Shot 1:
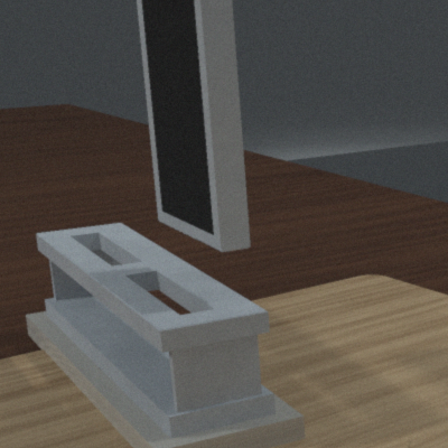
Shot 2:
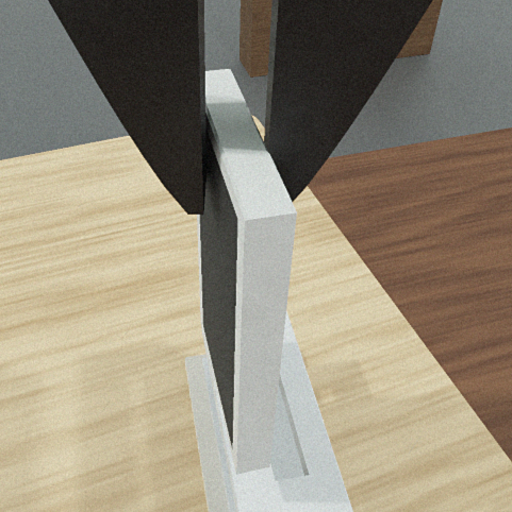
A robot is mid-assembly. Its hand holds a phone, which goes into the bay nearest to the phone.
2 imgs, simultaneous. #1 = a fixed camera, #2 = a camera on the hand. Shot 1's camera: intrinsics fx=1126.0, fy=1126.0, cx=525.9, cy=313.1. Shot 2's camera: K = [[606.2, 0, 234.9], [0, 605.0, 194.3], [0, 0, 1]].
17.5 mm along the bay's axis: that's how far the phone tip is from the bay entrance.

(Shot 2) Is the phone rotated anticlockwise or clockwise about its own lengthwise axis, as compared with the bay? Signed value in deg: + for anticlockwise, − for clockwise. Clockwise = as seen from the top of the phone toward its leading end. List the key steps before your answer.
Across its leading end, its midline runs from [218, 390] to [244, 385]
Matched to the bay, that would run from [218, 390] to [244, 386]
So it's rolled about 2° anticlockwise
Answer: 2
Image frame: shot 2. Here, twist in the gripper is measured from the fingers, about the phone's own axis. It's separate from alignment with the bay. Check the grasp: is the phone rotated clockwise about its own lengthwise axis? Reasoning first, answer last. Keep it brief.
Across its leading end, its midline runs from [218, 390] to [244, 385]
Square in the fingers, that would run from [218, 388] to [245, 388]
So it's rolled about 14° anticlockwise
Answer: no
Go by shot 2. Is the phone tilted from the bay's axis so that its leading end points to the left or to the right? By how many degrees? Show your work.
Leading end at [231, 388]
50 mm back along its center line: [233, 290]
If it were straight, that would be at [233, 290]
The difference has a component of 0.0 px to the left
At about 3.48 px/mm, that's 0.0 / 3.48 = 0.0 mm
Its top leans asin(0.0 / 50) = 0° that way
Answer: 0°
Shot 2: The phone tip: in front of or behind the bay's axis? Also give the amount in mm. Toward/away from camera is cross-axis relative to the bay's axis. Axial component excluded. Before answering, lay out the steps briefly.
Shot 2: leading end at [231, 388], bay at [270, 398]
Shot 1: leading end at [202, 234], bay at [167, 291]
Let g be the gap along the axis, d the offset away from shot 2's camera, and s the offset to the right in shot 2
s ≈ -13.9 mm
In shot 2 it looks 1.6 mm out along the axis: 0.53 g + 0.85 d + 0.05 s = 1.6
In shot 1 it looks 19.1 mm out along the axis: 0.96 g - 0.27 d - 0.01 s = 19.1
Solving: g = 17.5 mm, d = -8.2 mm
Answer: 8.2 mm in front
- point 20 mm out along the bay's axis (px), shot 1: [162, 235]
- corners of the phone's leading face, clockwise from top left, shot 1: [160, 222], [184, 218], [248, 248], [222, 252]
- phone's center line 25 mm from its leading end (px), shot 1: [196, 164]
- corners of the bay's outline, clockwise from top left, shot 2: [239, 334], [267, 330], [309, 474], [275, 481]
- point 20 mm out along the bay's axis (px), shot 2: [273, 366]
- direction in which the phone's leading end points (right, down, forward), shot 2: [-0.01, 0.77, 0.64]
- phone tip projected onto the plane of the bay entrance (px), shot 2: [231, 415]
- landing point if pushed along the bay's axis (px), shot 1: [206, 281]
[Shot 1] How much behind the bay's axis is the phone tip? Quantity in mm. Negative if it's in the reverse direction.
8.8
